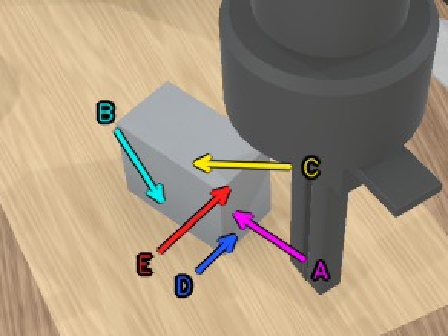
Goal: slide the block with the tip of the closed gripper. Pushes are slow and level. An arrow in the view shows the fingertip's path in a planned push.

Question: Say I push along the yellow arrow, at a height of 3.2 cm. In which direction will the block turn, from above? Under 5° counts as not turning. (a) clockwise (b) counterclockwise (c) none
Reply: a
